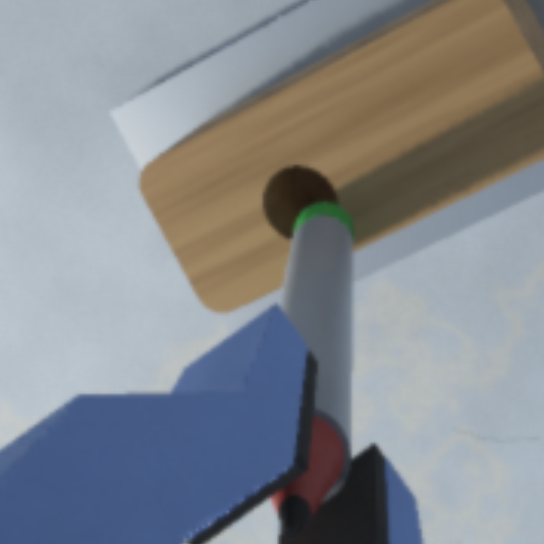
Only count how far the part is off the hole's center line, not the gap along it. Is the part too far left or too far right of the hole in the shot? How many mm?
Right, 5.0 mm

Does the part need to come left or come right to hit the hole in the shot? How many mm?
Left, 5.0 mm

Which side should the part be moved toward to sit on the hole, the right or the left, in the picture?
left

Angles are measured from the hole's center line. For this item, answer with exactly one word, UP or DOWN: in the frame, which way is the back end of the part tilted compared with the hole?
UP

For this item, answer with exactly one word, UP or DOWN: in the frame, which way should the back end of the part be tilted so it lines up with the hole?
DOWN

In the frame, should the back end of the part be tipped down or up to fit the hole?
down

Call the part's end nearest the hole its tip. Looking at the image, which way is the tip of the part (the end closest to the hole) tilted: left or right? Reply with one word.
left

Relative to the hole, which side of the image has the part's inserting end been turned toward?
Left

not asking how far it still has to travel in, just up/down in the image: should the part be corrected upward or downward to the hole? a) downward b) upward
b

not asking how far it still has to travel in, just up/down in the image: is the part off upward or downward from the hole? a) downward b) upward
a

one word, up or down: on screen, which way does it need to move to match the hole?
up
